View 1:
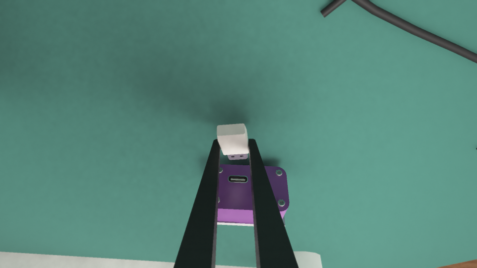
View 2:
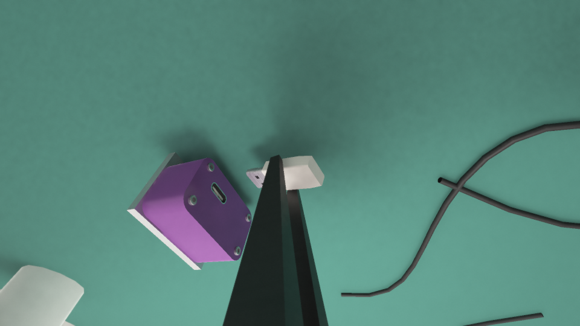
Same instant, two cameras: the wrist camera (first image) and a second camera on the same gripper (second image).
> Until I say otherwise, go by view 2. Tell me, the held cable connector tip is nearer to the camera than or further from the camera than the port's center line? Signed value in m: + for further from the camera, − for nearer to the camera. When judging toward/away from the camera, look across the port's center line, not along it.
0.004
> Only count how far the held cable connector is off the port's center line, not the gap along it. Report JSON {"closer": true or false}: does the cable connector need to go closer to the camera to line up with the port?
{"closer": true}
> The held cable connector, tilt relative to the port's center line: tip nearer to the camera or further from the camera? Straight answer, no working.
Further
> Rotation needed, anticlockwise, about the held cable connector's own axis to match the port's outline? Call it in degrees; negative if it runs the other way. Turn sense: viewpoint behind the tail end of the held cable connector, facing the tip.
-3
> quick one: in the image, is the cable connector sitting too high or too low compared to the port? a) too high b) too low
a
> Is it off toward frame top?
Yes
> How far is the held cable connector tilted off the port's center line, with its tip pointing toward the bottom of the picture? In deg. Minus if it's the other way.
-3
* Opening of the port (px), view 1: [237, 179]
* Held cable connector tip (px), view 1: [238, 156]
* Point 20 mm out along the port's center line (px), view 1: [238, 164]
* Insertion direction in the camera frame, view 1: [0.00, 0.63, 0.78]
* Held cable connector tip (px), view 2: [253, 178]
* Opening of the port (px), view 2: [219, 193]
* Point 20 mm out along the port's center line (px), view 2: [251, 187]
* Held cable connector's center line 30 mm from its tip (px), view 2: [302, 172]
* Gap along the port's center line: 0.019 m
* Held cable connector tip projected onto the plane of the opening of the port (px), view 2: [222, 184]
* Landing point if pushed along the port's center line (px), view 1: [237, 171]
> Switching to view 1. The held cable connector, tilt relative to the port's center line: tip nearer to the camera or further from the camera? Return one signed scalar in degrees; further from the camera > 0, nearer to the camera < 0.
11
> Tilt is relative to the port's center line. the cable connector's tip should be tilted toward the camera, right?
yes
